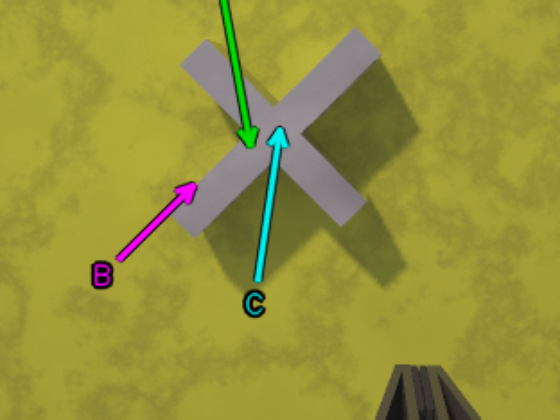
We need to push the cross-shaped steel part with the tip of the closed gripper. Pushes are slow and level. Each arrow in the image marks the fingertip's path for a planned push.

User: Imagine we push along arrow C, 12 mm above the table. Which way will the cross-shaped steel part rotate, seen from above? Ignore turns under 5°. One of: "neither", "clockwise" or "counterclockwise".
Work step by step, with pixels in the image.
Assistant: The push goes from (257, 280) to (279, 130).
In the image, it goes mostly up.
The center of mass is at (278, 131).
The push's line passes through the center of mass.
Pushing up, through the center of mass, slides it with almost no turn.
Answer: neither
